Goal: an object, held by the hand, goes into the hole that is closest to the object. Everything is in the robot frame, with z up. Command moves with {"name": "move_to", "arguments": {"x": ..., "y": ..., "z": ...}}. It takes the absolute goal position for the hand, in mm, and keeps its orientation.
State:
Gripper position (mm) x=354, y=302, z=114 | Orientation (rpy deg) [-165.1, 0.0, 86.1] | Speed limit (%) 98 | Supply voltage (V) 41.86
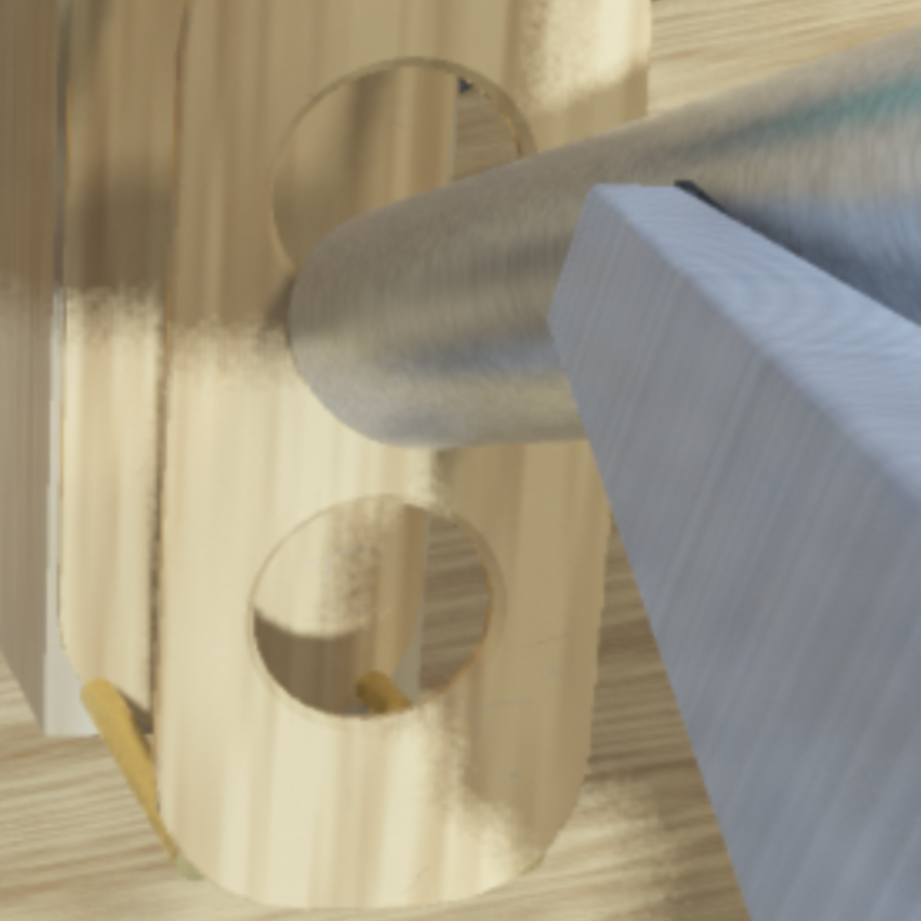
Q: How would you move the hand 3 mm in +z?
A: {"name": "move_to", "arguments": {"x": 354, "y": 302, "z": 117}}
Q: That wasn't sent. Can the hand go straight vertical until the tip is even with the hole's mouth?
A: {"name": "move_to", "arguments": {"x": 354, "y": 302, "z": 108}}
